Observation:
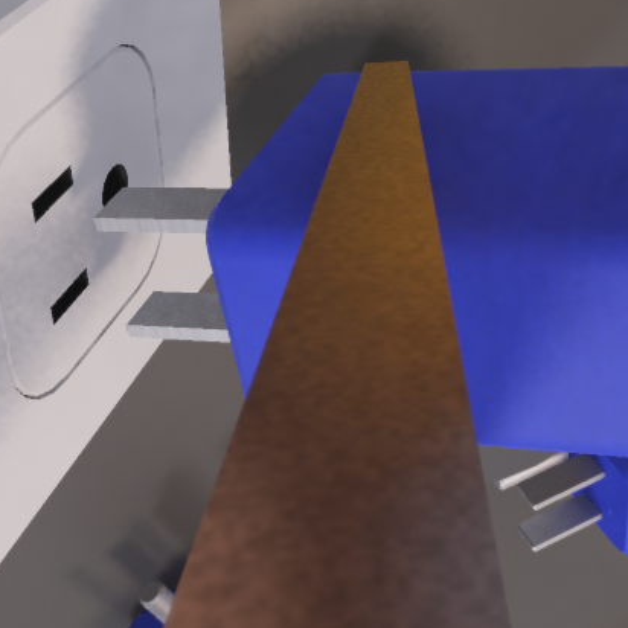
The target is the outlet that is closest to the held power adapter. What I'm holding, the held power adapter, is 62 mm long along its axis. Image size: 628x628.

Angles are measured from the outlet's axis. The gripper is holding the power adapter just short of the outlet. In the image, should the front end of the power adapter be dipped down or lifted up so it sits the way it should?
up
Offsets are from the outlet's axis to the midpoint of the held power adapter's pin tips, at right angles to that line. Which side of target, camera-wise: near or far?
Far.
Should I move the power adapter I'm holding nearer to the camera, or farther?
I should move it nearer.
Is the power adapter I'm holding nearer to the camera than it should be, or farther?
It's farther than it should be.
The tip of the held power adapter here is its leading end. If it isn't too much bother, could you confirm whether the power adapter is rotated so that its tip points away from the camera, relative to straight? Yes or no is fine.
Yes
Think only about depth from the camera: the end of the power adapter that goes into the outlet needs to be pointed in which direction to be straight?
Toward the camera
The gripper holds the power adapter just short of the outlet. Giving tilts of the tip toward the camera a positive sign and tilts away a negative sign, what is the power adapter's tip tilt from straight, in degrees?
-5.8°
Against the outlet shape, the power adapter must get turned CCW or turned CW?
CCW
